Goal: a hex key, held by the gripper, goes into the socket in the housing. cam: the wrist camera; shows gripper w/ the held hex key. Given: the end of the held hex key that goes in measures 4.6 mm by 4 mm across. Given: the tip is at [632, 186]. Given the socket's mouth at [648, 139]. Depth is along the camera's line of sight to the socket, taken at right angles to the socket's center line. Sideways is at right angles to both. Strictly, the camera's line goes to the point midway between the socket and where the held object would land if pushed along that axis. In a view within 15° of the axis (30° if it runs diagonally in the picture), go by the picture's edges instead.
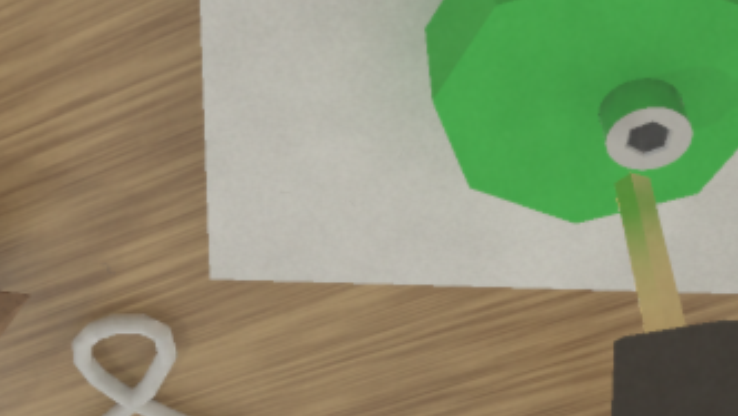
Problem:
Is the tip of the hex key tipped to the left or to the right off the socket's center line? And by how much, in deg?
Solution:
1° right
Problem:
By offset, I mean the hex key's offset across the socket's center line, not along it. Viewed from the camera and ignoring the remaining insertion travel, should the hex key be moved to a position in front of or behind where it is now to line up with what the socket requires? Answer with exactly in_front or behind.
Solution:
in_front
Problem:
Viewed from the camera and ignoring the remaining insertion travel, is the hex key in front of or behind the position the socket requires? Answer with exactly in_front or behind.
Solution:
behind
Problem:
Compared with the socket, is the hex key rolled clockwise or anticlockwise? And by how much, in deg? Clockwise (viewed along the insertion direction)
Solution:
16° anticlockwise
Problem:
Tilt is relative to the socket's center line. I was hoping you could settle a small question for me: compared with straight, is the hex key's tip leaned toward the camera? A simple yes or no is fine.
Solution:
No
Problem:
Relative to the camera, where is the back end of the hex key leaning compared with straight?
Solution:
Toward the camera
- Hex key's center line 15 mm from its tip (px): [652, 274]
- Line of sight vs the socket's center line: 44°
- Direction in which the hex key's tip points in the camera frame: [0.10, -0.57, 0.81]
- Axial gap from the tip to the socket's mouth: 6.3 mm
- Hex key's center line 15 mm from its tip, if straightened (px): [658, 284]
